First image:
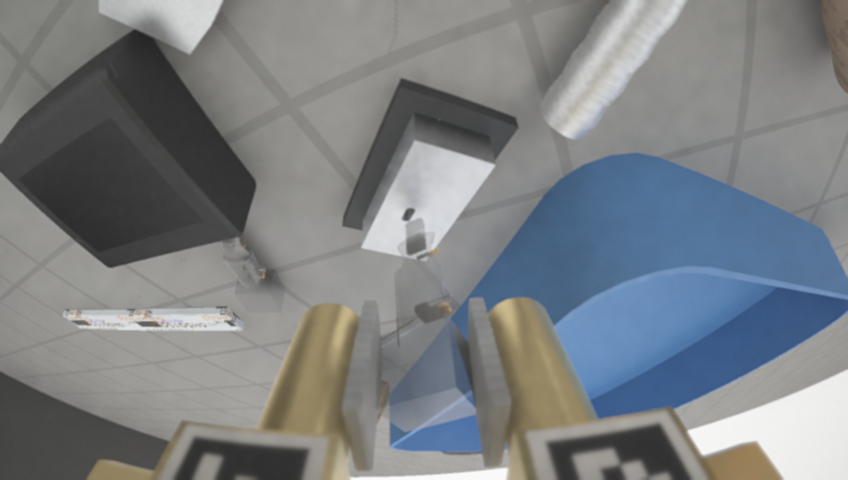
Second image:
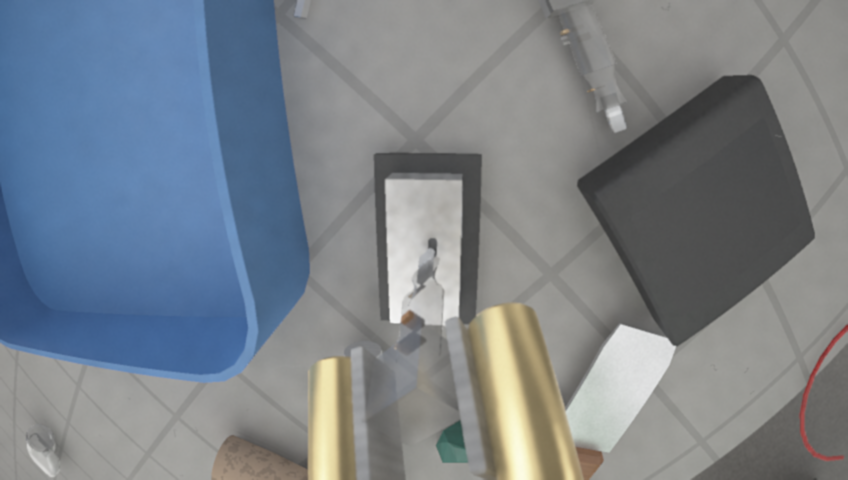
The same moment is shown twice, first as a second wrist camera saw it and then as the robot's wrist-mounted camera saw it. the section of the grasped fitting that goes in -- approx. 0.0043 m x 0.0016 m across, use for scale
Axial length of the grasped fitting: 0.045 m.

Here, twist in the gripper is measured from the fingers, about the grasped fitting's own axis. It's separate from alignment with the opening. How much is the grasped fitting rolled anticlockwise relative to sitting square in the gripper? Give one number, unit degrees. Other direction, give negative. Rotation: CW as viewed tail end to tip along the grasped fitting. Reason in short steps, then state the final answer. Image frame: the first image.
Across its tip, its midline runs from x=405, y=226 to x=423, y=219
Square in the fingers, that would run from x=404, y=223 to x=424, y=222
So it's rolled about 25° anticlockwise
Answer: 25
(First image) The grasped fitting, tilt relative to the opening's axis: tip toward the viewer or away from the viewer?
Away
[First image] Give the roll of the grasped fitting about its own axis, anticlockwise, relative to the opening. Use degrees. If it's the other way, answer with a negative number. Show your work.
Across its tip, its midline runs from x=405, y=226 to x=423, y=219
Matched to the opening, that would run from x=411, y=229 to x=418, y=215
So it's rolled about 43° clockwise
Answer: -43
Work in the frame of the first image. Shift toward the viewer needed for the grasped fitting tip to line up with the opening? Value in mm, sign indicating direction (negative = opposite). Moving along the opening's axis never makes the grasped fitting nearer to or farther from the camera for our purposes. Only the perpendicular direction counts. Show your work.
The first image: tip at x=414, y=222, opening at x=408, y=214
The second image: tip at x=426, y=254, opening at x=432, y=247
Let g be the gap along the axis, d the offset away from the first image's camera, and s the offset to the right in the first image
s ≈ 1.4 mm
In the first image it looks 1.8 mm out along the axis: 0.77 g + 0.64 d - 0.01 s = 1.8
In the second image it looks 1.9 mm out along the axis: 0.34 g - 0.77 d + 0.54 s = 1.9
Solving: g = 2.6 mm, d = -0.3 mm
Answer: -0.3
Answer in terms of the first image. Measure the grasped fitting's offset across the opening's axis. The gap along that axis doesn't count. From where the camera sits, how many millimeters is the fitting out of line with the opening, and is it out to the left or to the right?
1.4 mm, to the right
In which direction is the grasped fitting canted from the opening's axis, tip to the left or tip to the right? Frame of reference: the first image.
Left
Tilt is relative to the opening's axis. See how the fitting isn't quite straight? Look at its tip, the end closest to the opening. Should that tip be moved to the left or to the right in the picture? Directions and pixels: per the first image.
Right
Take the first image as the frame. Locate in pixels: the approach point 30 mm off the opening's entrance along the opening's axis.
x=409, y=338
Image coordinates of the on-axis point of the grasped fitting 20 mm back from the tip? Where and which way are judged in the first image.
x=419, y=289
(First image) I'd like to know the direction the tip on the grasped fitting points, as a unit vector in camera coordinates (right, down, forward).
[-0.06, -0.65, 0.76]
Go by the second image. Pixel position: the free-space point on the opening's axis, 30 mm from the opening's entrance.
x=417, y=305
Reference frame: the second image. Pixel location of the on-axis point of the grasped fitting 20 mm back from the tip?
x=422, y=311
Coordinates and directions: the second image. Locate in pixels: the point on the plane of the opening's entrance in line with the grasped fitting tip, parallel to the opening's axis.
x=427, y=250
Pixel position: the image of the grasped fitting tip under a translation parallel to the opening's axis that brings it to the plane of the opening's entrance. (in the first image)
x=414, y=213
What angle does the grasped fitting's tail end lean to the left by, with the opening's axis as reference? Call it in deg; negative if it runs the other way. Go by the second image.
-6
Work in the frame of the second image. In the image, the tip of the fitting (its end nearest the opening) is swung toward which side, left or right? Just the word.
left
